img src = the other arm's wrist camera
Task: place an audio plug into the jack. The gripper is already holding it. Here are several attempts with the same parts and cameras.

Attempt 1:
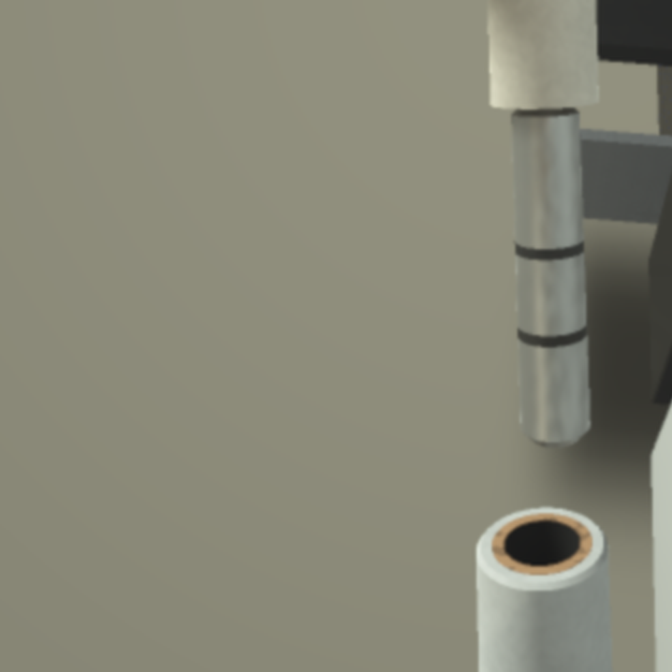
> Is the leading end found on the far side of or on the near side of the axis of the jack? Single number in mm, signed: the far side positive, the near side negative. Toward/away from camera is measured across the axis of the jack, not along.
0
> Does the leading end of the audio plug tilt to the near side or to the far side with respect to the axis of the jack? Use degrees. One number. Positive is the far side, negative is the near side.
0

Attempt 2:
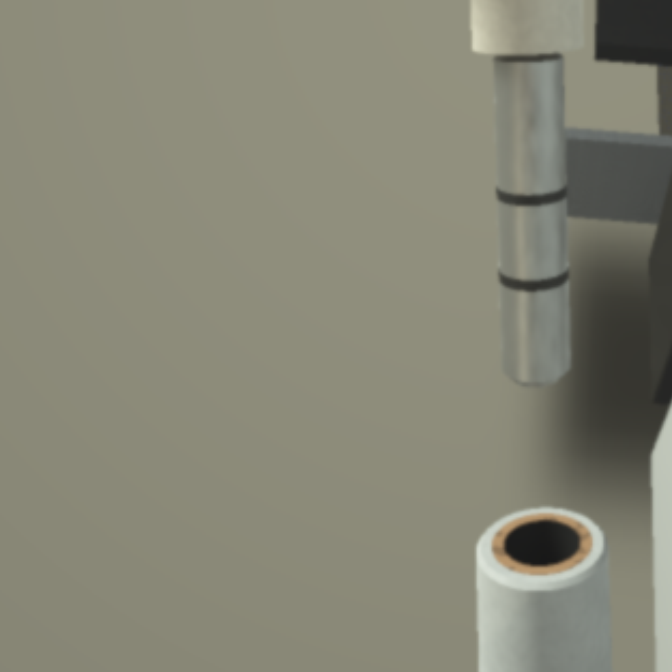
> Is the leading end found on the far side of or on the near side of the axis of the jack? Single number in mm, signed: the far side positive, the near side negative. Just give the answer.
0
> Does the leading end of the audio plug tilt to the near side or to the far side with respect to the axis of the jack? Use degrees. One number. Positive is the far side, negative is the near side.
5

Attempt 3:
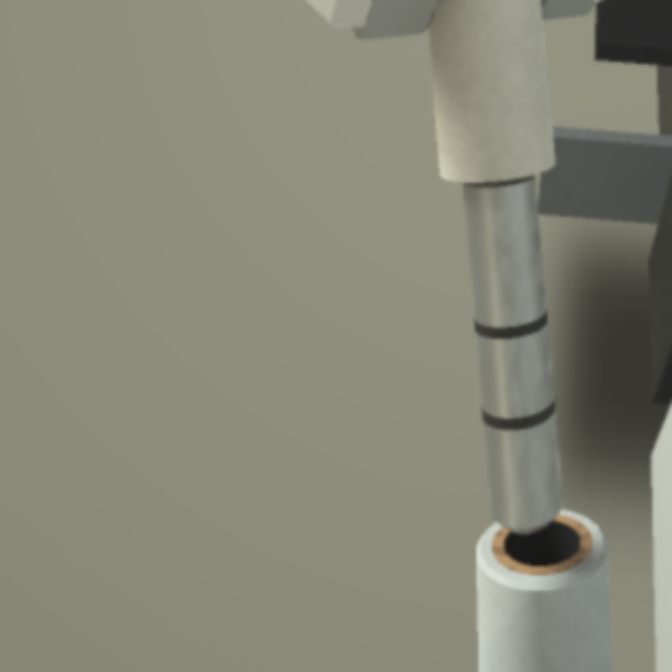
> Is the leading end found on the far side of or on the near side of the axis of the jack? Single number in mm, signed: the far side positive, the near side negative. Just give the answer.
-3
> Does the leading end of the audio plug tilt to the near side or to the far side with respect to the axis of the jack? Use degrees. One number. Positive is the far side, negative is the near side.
2

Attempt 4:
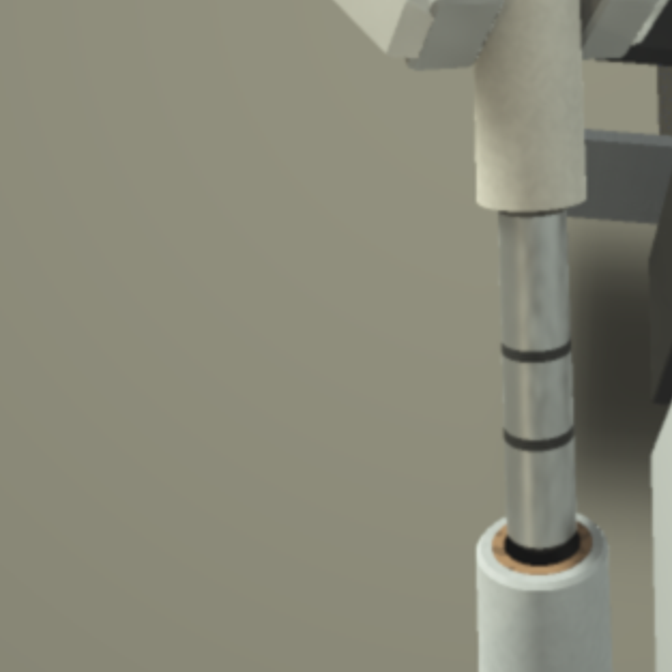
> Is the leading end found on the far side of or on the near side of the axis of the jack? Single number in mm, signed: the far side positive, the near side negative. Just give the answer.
0
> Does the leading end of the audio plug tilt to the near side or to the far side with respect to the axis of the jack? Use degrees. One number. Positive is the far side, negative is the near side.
0

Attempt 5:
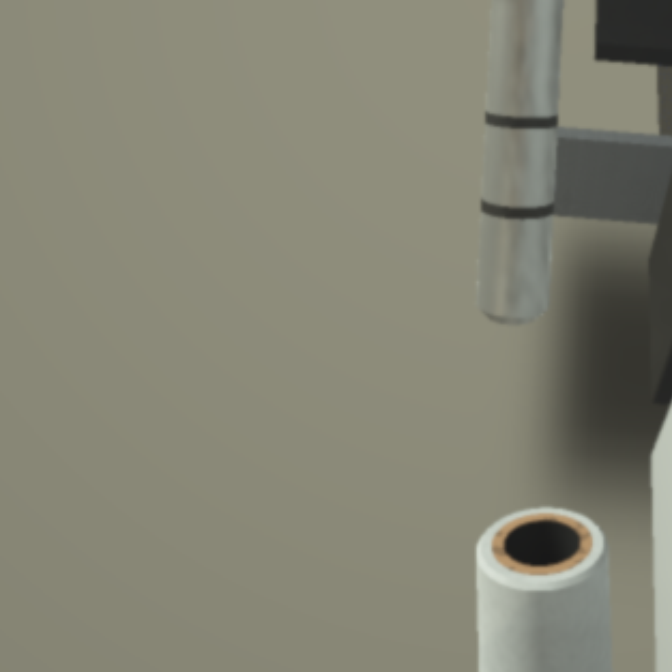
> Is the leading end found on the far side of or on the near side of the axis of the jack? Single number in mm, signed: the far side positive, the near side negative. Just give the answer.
-4
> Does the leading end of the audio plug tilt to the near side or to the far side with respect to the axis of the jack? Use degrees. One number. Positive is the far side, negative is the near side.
1

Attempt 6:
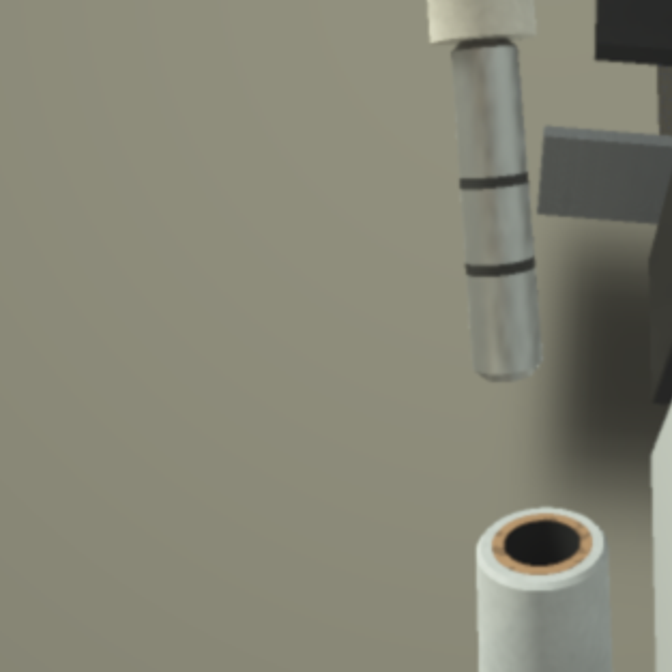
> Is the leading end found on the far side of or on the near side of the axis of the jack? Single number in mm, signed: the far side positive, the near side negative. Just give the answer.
-1
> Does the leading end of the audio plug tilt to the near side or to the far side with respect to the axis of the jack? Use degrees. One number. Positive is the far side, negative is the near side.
-6

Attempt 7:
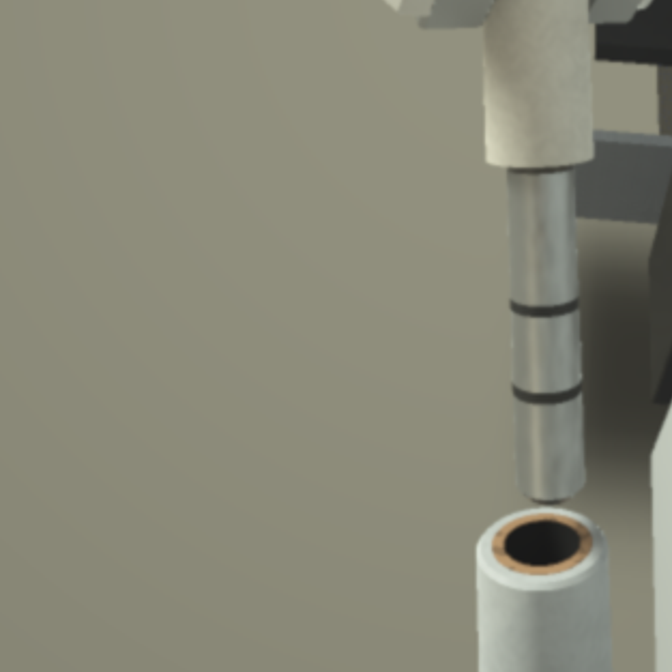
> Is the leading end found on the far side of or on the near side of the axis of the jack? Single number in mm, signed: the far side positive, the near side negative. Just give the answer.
1
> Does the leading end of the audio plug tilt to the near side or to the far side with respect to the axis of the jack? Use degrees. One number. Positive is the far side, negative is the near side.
0

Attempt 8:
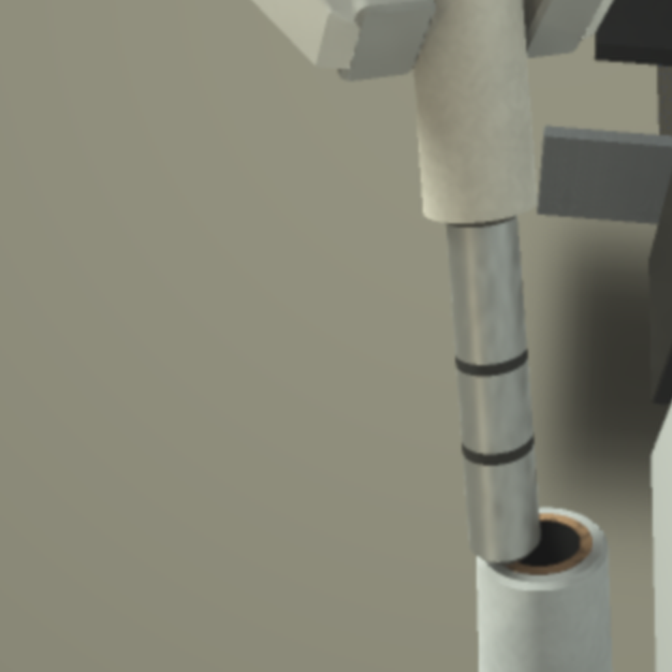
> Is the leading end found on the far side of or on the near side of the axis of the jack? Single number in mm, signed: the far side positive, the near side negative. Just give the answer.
-2
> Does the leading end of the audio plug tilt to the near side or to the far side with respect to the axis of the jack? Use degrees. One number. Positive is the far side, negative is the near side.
3
